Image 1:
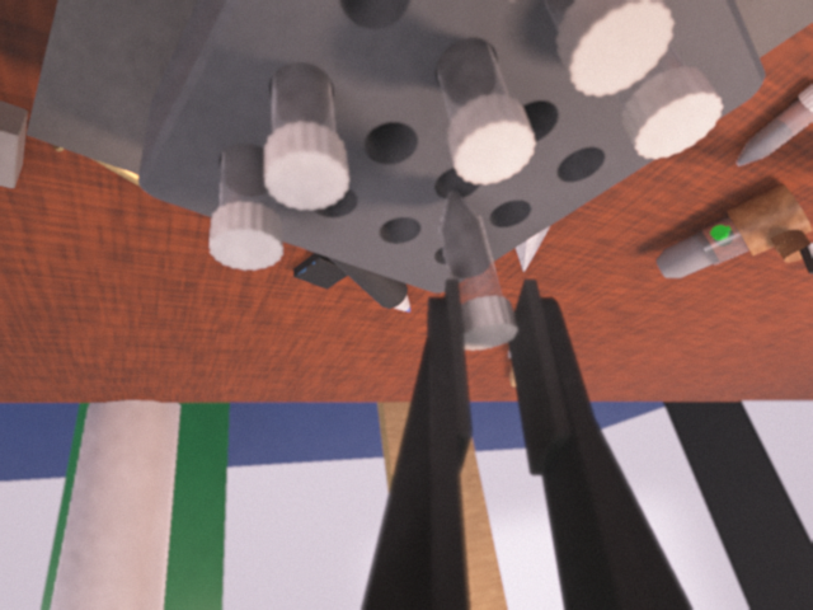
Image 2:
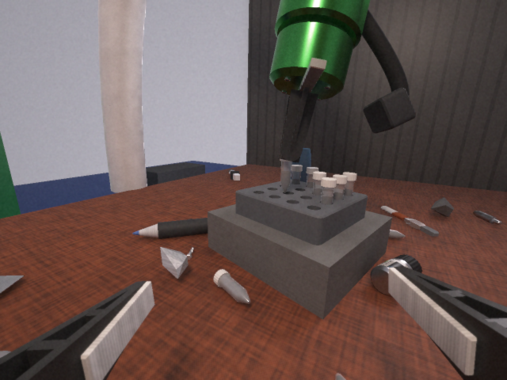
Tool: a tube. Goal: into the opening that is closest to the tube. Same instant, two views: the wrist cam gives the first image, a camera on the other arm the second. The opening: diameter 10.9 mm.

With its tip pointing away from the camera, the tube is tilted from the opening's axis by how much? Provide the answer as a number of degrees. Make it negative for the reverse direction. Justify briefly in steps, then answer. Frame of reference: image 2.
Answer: If it were straight, the tube would be seen about 75° from end-on
It's seen about 75° from end-on
Its tail end leans 75 - 75 = 0°
Answer: 0
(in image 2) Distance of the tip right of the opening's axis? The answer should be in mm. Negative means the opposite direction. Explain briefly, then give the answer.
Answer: Tip at x=284, y=192, opening at x=288, y=193
Gap along the axis ≈ 0.2 mm
Pushed straight in, it lands at x=284, y=192
Its miss has a component of 3.5 px left
Scale that way ≈ 1.04 px/mm
Offset = 3.5 / 1.04 = 3.4 mm
Answer: -3.4
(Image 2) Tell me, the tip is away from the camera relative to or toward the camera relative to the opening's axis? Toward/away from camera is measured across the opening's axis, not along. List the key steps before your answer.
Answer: Image 2: tip at x=284, y=192, opening at x=288, y=193
Image 1: tip at x=452, y=194, opening at x=458, y=183
Let g be the gap along the axis, d the offset away from image 2's camera, and s the offset to the right in image 2
s ≈ -3.4 mm
In image 2 it looks 0.3 mm out along the axis: 0.97 g + 0.26 d = 0.3
In image 1 it looks -1.9 mm across the axis (right is positive): -0.93 d + 0.36 s = -1.9
Solving: g = 0.1 mm, d = 0.7 mm
Answer: away
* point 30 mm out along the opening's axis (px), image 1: x=488, y=297
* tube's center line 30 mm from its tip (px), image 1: x=480, y=306
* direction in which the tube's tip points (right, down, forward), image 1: [-0.14, -0.88, 0.46]
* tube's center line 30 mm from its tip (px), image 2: x=286, y=161
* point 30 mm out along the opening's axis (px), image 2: x=290, y=162
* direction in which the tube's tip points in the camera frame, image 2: [-0.02, 0.97, 0.25]
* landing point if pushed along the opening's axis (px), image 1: x=452, y=194
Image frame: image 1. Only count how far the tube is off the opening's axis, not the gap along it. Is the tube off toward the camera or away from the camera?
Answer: away from the camera
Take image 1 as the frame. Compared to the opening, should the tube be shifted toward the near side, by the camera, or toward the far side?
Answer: Toward the near side, 3.0 mm.
